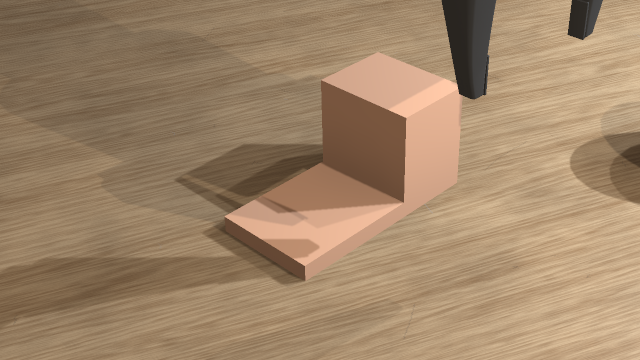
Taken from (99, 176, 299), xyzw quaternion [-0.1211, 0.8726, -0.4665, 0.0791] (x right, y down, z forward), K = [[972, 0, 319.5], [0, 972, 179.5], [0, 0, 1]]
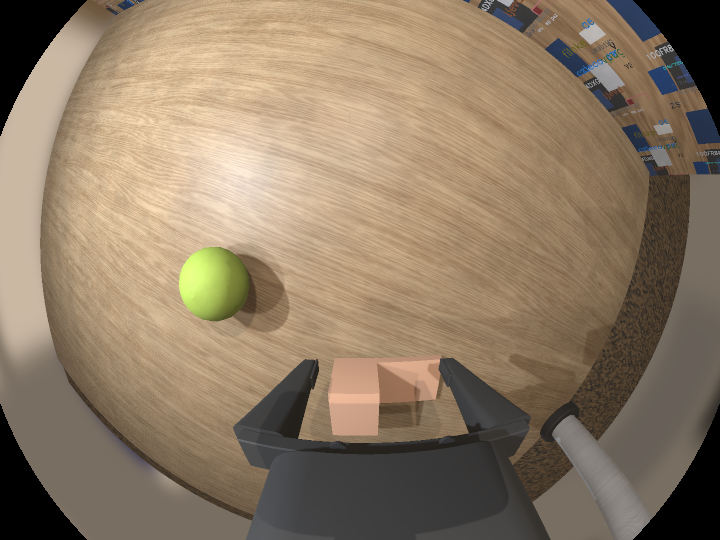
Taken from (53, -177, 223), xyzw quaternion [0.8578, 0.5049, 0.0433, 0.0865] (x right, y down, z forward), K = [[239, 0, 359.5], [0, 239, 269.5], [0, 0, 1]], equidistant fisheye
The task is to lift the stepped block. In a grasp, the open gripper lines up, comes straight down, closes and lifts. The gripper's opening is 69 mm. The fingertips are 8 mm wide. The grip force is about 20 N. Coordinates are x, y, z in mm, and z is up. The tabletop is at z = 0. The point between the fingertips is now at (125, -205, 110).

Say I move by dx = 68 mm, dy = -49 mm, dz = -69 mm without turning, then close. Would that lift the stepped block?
Yes.
